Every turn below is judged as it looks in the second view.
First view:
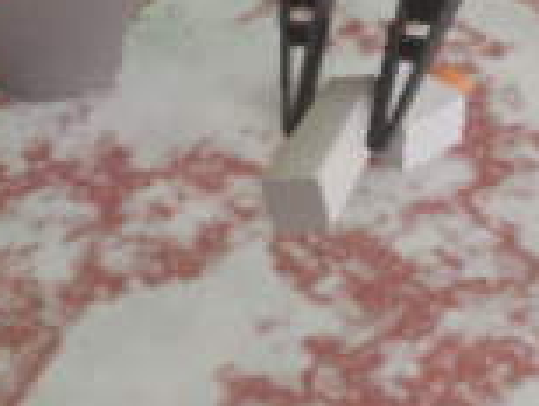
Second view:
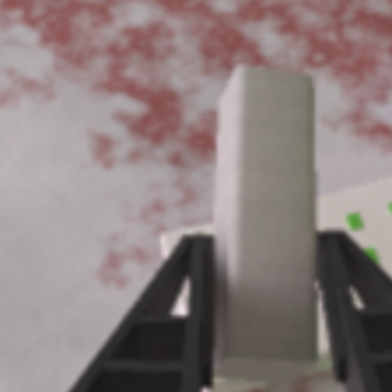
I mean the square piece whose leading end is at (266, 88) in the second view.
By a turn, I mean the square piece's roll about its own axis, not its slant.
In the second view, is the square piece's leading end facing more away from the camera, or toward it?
Away

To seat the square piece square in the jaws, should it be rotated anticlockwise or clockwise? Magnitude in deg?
15° anticlockwise

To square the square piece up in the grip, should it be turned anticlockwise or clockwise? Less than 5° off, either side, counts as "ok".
Anticlockwise
